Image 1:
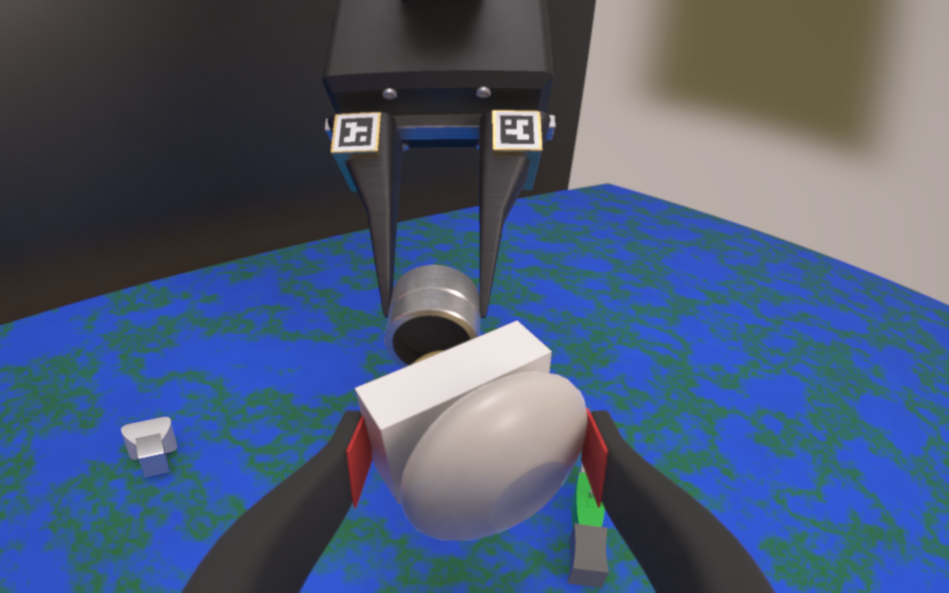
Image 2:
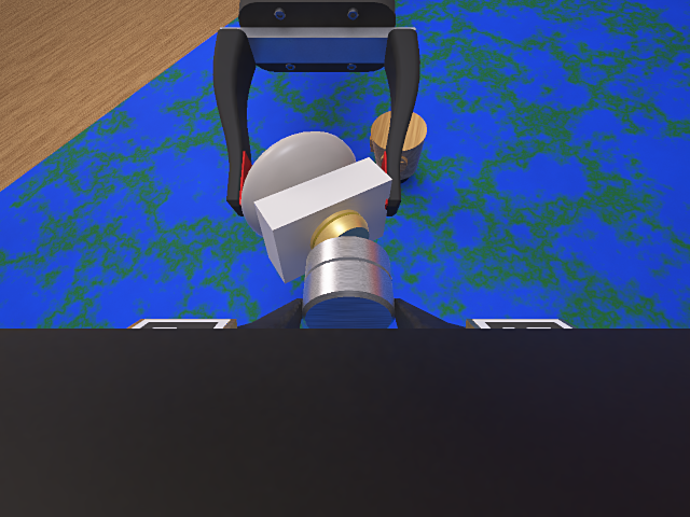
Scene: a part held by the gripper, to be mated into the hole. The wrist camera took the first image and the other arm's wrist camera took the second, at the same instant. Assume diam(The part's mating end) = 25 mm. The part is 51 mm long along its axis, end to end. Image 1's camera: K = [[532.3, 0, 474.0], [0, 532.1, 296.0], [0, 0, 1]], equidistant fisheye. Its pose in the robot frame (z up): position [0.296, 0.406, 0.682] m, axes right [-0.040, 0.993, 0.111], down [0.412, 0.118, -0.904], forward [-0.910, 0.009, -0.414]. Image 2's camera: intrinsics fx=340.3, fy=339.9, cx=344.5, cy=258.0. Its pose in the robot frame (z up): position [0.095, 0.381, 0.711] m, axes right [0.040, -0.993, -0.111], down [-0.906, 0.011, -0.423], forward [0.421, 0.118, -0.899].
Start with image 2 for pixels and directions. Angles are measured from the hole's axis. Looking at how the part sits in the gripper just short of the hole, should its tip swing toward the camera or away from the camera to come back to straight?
Its tip should swing 4° toward the camera.
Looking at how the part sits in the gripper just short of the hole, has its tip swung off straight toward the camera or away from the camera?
Its tip has swung 4° away from the camera.
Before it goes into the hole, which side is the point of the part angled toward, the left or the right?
It's angled toward the right.
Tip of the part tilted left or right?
Right
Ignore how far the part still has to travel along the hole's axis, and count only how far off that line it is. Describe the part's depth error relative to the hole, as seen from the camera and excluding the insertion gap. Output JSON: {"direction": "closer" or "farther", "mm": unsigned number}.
{"direction": "farther", "mm": 3.3}
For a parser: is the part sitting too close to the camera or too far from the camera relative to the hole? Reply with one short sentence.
It is too far from the camera.
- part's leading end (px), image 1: (430, 378)
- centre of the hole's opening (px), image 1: (431, 345)
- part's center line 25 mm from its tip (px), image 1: (473, 431)
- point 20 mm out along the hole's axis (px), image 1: (428, 392)
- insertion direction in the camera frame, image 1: [0.00, -0.64, 0.77]
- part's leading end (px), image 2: (347, 247)
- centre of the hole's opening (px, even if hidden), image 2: (348, 264)
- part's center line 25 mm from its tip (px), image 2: (317, 209)
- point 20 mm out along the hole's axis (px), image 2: (347, 226)
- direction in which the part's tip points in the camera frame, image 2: [0.53, 0.68, -0.50]
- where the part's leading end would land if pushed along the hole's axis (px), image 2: (347, 269)
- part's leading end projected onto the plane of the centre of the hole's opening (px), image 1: (432, 352)
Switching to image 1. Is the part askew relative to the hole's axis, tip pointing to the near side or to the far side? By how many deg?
8° to the far side
